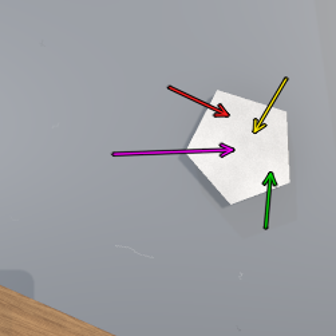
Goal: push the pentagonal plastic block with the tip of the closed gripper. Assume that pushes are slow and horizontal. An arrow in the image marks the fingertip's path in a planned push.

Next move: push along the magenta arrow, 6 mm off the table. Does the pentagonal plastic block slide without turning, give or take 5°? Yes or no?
Yes
